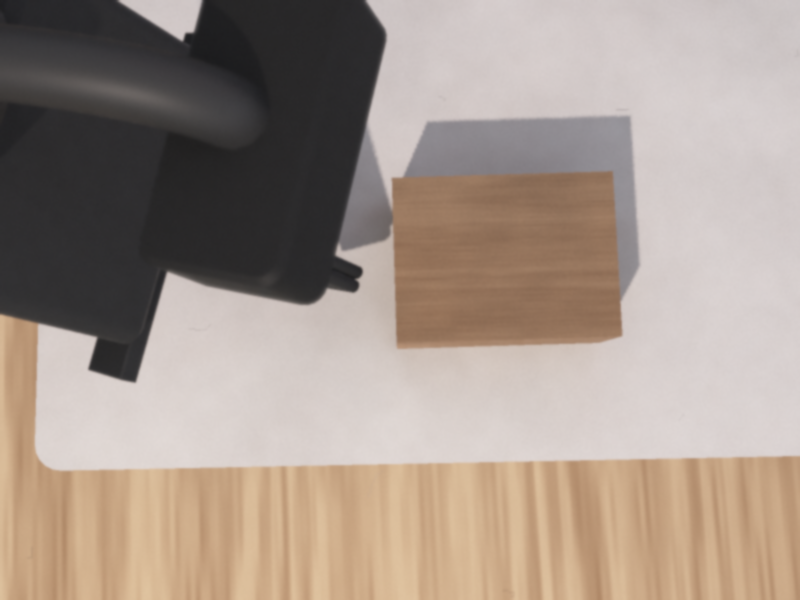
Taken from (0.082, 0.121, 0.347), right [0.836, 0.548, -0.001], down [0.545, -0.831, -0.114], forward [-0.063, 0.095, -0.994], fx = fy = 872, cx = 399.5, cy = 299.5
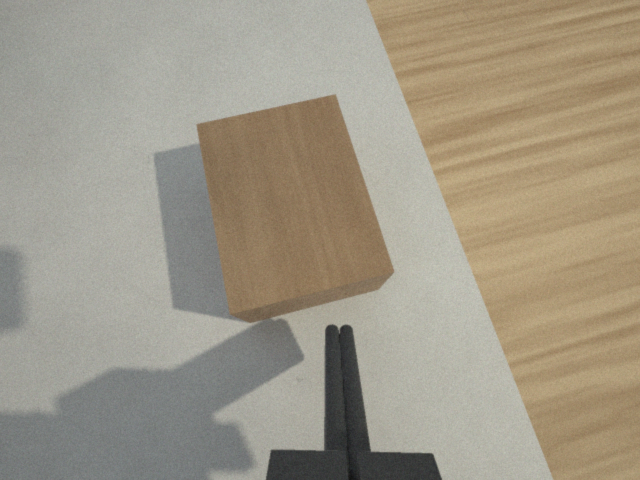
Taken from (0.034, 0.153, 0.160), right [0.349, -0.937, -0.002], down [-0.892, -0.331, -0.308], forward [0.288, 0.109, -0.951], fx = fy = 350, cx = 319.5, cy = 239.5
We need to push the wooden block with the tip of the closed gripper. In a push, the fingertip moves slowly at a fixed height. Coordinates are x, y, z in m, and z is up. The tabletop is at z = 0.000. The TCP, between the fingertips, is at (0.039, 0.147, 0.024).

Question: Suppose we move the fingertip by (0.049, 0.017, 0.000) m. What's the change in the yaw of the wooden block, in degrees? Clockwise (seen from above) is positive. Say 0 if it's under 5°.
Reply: -24

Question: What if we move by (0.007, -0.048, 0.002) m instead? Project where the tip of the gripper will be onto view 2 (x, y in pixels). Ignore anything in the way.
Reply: (472, 376)

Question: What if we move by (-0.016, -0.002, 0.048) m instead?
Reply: (331, 414)

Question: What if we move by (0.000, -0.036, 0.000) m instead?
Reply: (431, 381)
